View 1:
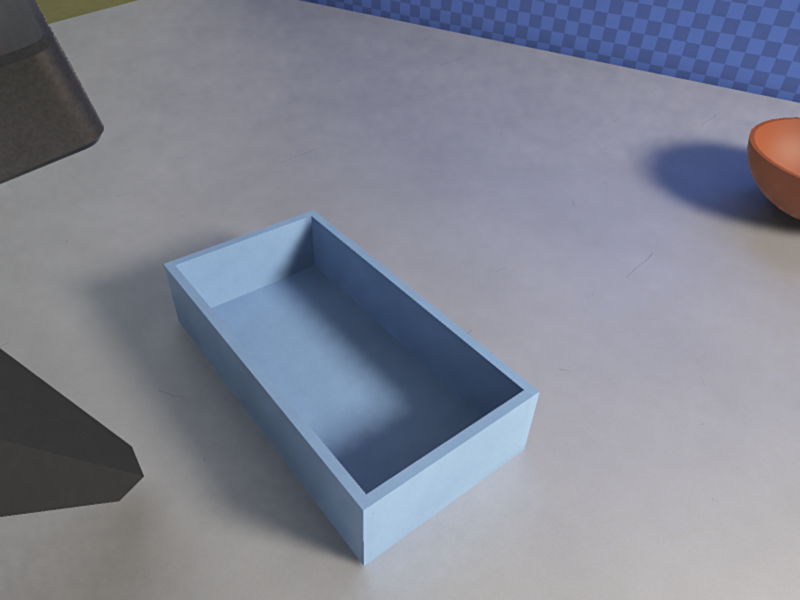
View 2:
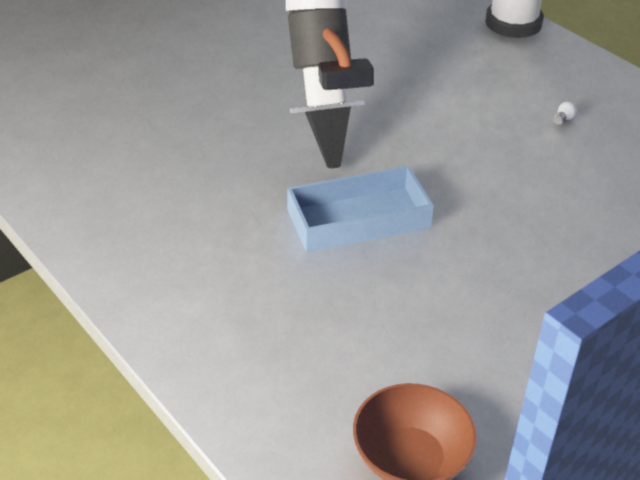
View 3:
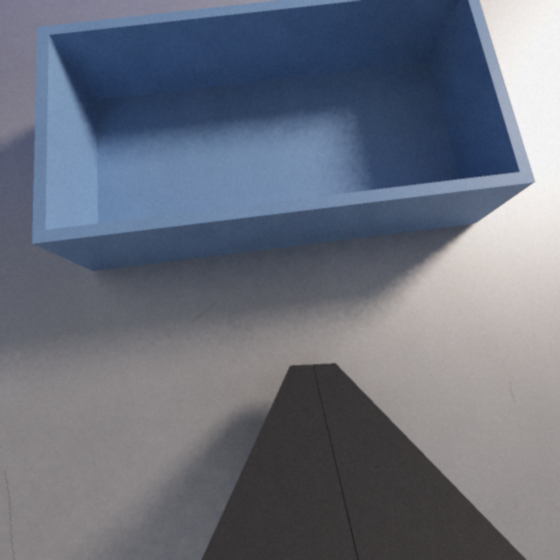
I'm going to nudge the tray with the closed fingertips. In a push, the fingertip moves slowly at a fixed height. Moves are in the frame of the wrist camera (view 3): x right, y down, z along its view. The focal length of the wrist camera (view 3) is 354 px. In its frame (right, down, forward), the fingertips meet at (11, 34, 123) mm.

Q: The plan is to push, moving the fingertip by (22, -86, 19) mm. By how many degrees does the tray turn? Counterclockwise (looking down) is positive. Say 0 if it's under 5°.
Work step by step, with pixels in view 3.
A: The push goes from (312, 377) to (362, 150).
In view 3, it goes mostly up.
The center of mass is at (273, 140).
The push's line passes right of the center of mass.
Pushing up, right of the center of mass, turns it counterclockwise.
Answer: 23

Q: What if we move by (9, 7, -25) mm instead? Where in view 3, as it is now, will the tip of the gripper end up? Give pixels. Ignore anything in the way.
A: (351, 428)
